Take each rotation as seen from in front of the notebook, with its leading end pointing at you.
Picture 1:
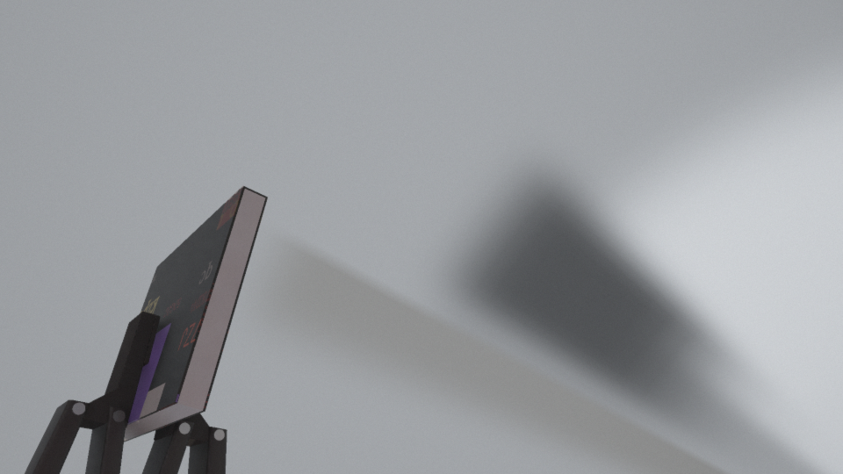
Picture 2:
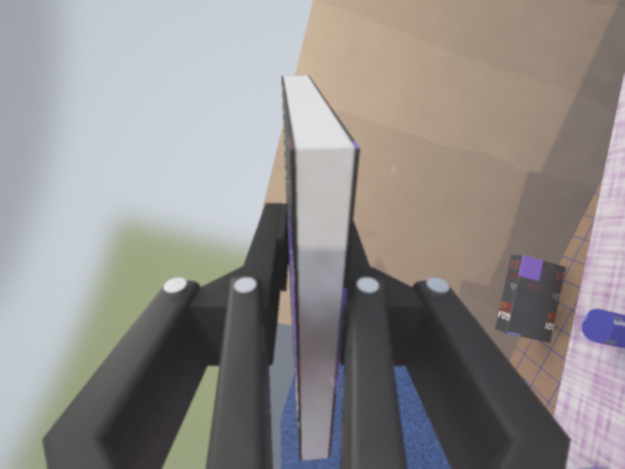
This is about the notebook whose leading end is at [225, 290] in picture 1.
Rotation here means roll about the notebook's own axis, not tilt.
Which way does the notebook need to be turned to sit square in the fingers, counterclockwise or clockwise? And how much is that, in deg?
5° counterclockwise
